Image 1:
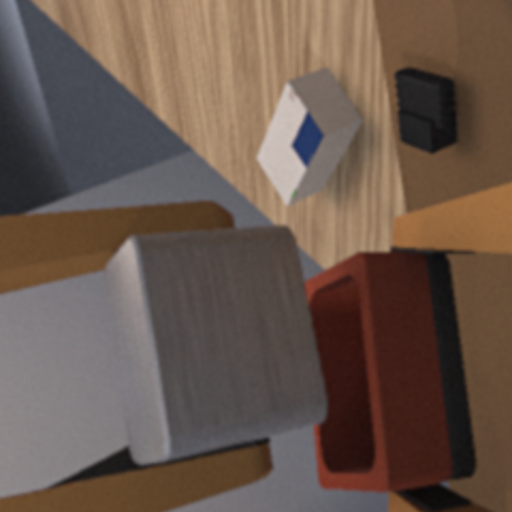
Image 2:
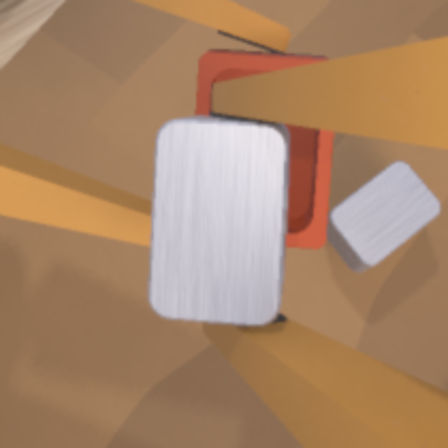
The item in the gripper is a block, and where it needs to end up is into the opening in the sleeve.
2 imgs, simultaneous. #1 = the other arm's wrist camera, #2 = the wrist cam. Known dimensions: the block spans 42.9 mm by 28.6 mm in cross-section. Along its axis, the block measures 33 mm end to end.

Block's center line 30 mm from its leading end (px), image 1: [148, 351]
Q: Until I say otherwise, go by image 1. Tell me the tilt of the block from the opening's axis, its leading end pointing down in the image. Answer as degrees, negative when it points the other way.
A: -6
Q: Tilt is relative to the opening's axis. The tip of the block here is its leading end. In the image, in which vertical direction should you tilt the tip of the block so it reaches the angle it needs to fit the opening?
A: Down
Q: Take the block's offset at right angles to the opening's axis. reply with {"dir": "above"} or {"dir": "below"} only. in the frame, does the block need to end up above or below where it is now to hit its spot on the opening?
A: {"dir": "below"}
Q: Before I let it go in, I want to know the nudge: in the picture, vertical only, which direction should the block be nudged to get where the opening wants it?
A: Down
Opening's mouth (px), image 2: [262, 151]
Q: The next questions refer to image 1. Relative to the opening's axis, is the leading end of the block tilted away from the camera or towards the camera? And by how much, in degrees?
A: Away, 4°
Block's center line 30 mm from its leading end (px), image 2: [218, 219]
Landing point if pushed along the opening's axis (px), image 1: [347, 326]
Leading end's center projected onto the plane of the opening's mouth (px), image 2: [234, 187]
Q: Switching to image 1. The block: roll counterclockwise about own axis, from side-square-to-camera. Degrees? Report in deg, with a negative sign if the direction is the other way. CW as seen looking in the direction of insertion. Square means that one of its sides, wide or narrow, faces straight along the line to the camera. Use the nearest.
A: 7
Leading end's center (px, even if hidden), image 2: [231, 201]
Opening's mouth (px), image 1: [339, 375]
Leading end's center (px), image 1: [285, 329]
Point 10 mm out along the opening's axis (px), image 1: [299, 378]
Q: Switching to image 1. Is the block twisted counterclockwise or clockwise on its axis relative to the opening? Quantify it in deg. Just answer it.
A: Counterclockwise, 1°
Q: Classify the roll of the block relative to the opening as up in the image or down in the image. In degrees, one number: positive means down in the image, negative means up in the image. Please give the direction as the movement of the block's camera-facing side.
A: -1
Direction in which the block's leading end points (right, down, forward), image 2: [0.12, 0.04, 0.99]
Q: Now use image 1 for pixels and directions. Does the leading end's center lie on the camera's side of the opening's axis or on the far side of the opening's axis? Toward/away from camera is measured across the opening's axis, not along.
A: Camera's side
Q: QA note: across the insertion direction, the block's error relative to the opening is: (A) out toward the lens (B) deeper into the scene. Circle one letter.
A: A
